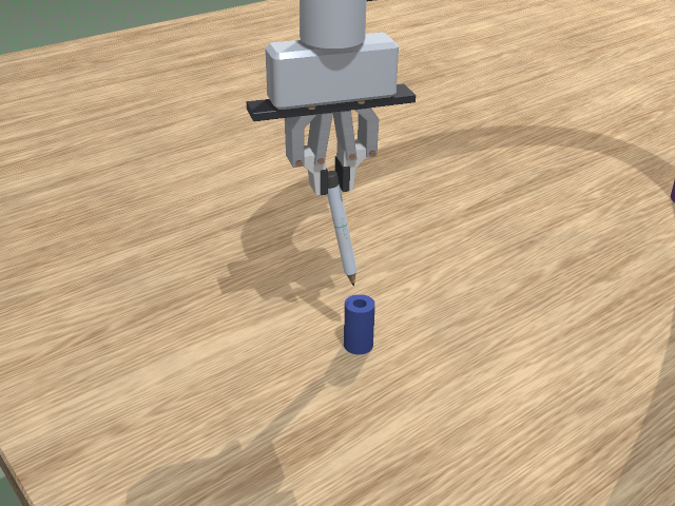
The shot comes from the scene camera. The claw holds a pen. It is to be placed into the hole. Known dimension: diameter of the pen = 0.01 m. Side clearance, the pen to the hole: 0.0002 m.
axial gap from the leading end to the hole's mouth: 0.0093 m
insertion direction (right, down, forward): [-0.01, 0.84, 0.55]
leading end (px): (353, 285)

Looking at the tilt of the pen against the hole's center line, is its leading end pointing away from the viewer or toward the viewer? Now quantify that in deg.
1.8° toward

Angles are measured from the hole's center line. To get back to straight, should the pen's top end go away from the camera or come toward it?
Toward
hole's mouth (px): (359, 303)
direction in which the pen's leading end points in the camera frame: [0.18, 0.84, 0.51]
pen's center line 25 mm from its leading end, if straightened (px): (354, 258)
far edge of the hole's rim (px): (359, 299)
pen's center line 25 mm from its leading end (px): (347, 258)

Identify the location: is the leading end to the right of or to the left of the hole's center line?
left

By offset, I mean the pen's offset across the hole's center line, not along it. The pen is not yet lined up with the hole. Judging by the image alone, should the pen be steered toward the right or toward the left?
Toward the right
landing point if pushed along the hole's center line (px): (353, 295)

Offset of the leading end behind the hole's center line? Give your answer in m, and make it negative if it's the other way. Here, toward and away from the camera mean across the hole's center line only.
0.0099

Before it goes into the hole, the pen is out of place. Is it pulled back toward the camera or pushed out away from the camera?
Pushed out

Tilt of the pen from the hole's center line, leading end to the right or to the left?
right

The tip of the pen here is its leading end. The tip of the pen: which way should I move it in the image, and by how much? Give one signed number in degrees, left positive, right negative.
11.3°
